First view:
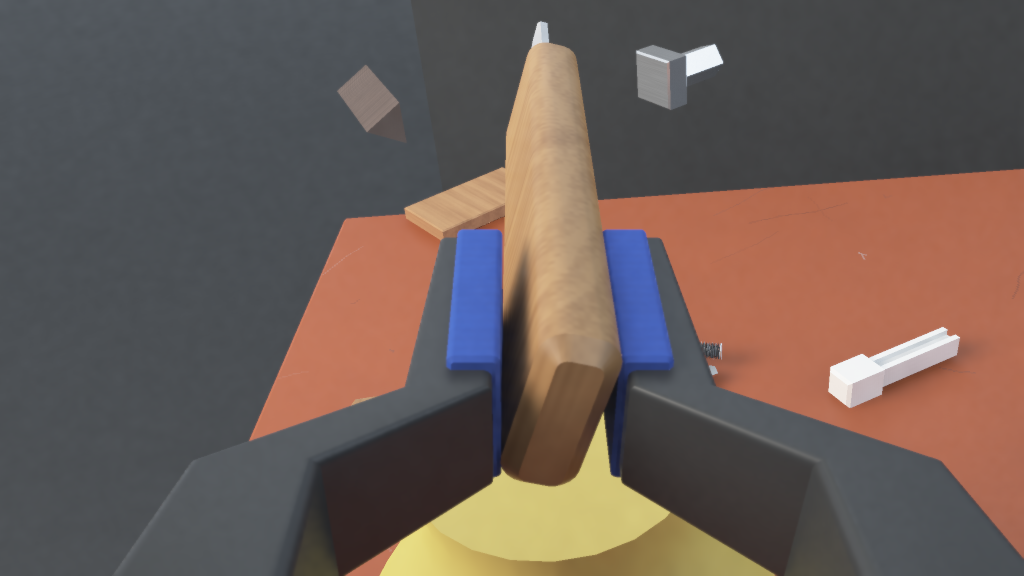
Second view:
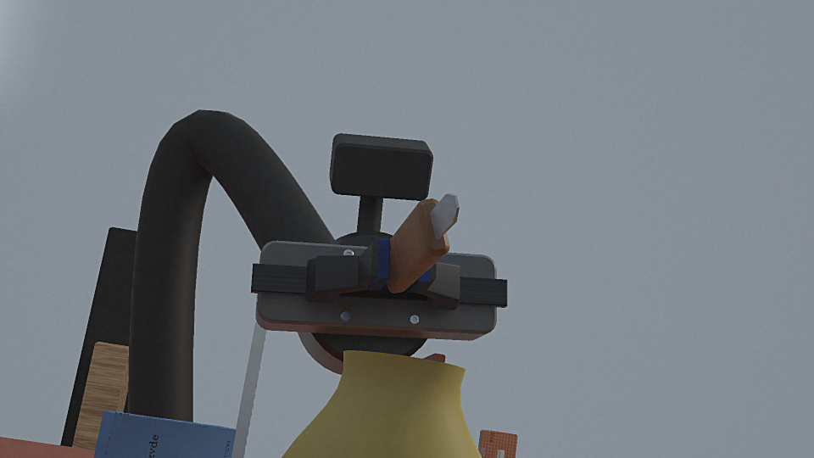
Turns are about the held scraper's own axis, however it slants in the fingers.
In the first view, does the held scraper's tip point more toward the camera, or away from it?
away

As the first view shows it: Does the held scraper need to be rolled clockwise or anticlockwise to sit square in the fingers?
anticlockwise

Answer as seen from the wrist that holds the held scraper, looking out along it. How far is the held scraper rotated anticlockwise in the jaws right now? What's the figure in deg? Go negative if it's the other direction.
-14

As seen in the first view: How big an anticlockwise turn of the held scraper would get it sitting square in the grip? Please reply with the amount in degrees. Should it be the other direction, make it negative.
14

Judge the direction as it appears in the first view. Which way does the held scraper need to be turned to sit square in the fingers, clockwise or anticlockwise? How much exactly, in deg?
anticlockwise, 14°
